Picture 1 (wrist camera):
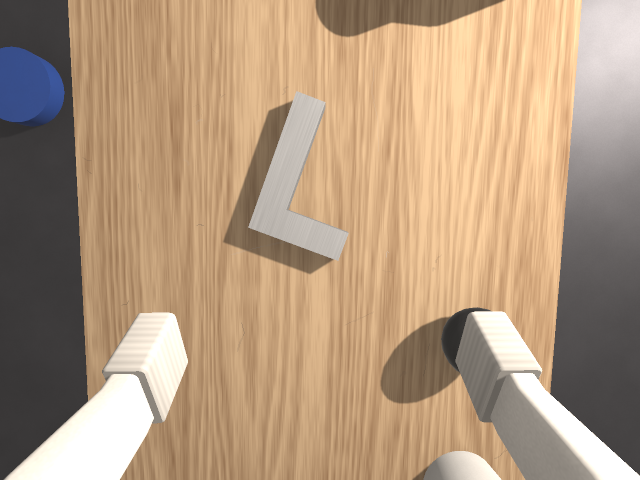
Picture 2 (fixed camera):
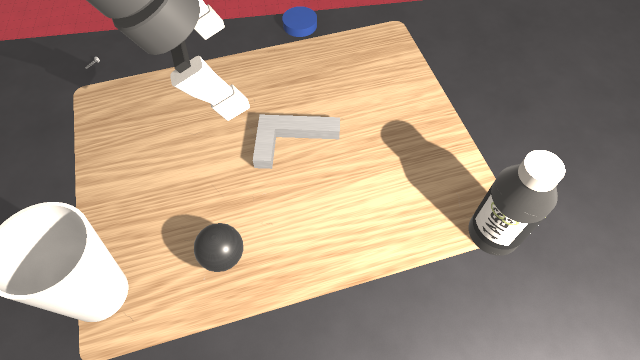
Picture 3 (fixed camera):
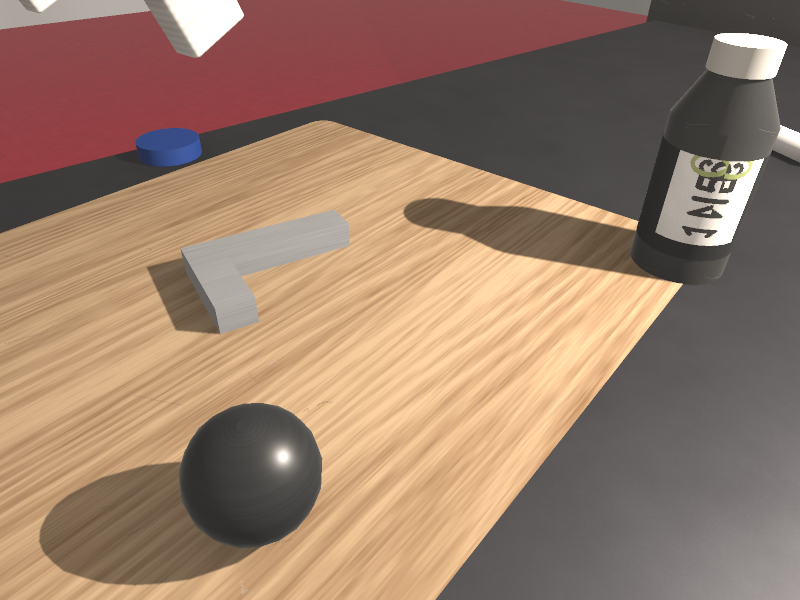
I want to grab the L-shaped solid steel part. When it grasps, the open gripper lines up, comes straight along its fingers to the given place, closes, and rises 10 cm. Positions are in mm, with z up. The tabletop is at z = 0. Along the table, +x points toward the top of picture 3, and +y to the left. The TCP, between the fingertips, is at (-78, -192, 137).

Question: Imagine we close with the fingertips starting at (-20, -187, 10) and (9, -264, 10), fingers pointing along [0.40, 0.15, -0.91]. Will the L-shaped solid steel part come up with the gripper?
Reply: No.
